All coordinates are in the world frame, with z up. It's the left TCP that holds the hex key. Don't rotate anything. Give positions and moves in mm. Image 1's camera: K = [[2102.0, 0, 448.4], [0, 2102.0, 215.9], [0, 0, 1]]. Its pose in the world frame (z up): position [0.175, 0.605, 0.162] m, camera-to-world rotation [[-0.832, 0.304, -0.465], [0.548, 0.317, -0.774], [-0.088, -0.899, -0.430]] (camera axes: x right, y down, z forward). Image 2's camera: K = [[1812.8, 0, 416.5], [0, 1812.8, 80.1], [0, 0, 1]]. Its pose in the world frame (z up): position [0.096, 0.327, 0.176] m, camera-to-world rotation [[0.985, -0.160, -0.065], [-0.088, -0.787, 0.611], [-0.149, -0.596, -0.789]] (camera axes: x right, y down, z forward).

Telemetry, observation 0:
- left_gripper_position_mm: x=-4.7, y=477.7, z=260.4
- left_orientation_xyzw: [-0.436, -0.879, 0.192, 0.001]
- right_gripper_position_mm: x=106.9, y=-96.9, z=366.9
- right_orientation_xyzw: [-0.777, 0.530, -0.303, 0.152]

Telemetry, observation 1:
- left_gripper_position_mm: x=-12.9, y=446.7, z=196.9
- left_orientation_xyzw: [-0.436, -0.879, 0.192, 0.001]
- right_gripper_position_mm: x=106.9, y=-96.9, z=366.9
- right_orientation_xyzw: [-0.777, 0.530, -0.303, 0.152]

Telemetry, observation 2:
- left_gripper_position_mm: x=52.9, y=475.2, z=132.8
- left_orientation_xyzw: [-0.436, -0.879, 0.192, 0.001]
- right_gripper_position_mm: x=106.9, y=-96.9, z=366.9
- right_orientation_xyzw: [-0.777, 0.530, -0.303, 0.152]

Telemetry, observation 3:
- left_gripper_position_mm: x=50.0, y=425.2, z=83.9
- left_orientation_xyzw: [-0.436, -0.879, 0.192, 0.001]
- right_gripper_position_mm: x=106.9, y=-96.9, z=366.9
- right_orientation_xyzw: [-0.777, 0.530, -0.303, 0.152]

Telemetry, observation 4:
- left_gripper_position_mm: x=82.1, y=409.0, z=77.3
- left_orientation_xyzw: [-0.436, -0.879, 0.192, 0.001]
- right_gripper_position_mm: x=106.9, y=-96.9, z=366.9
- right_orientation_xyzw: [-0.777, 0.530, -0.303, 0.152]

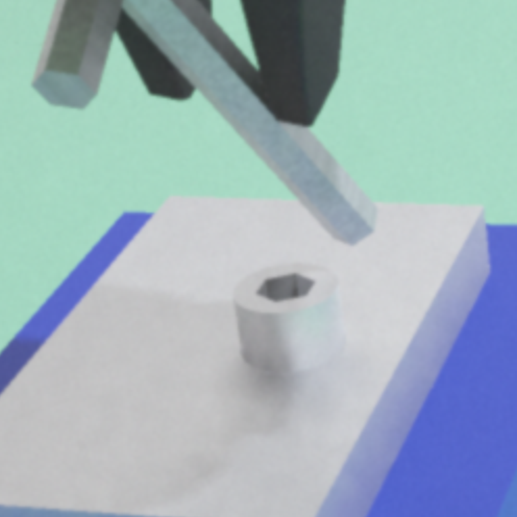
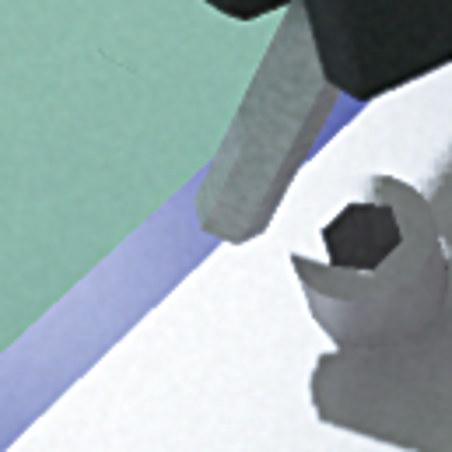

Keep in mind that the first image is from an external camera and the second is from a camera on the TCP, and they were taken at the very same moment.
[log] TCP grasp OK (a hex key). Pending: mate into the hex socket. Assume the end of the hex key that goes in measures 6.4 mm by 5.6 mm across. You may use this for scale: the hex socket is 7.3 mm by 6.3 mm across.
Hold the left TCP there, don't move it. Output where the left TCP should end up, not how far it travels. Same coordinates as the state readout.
x=82.1, y=409.0, z=77.3

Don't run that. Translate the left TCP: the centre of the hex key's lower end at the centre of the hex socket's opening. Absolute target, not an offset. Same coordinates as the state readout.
x=92.2, y=408.6, z=72.6

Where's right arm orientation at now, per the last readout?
[-0.777, 0.530, -0.303, 0.152]
